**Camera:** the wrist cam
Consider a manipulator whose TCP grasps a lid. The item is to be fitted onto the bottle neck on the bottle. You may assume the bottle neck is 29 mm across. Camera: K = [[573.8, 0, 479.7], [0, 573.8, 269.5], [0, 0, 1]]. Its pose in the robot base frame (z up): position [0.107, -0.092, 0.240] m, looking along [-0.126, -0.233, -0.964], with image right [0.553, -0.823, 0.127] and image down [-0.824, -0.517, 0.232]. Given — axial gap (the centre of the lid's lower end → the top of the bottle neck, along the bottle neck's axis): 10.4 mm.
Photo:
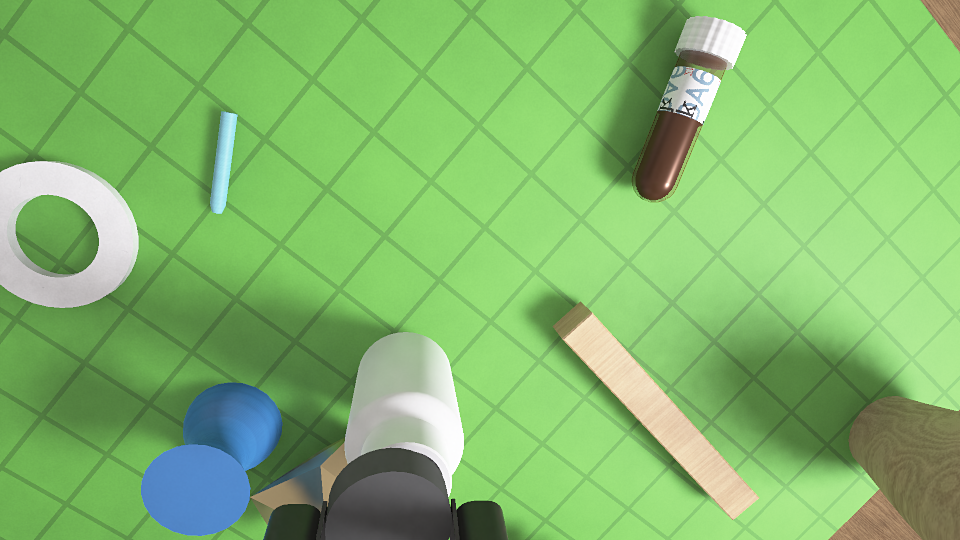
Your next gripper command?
Swing the lid's rear end 3° left, pivoting on its leading end. Shift the lid 4.7 mm right and 2.6 mm farther from the camera. Then guide it straight on.
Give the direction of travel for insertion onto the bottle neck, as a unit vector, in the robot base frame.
[0.00, 0.00, -1.00]
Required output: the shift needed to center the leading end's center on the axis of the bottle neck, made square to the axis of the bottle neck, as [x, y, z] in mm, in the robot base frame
[0.2, -5.4, 0.0]
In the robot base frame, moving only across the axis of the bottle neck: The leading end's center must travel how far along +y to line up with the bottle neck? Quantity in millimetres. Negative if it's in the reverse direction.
-5.4
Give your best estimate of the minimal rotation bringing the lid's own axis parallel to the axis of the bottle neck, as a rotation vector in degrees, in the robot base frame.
[-3, -1, 0]
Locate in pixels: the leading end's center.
(388, 499)
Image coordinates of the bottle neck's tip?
(405, 485)
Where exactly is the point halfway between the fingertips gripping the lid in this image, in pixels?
(389, 514)
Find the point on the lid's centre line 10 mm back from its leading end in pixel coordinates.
(389, 522)
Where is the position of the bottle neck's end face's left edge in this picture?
(358, 487)
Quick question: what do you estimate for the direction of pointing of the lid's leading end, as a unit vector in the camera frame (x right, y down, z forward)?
[-0.18, -0.23, 0.96]
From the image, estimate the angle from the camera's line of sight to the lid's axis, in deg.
35°
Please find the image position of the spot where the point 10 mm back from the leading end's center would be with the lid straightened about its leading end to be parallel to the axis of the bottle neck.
(387, 522)
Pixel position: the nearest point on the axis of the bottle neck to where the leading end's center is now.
(405, 507)
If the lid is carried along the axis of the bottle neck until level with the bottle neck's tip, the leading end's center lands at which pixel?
(389, 478)
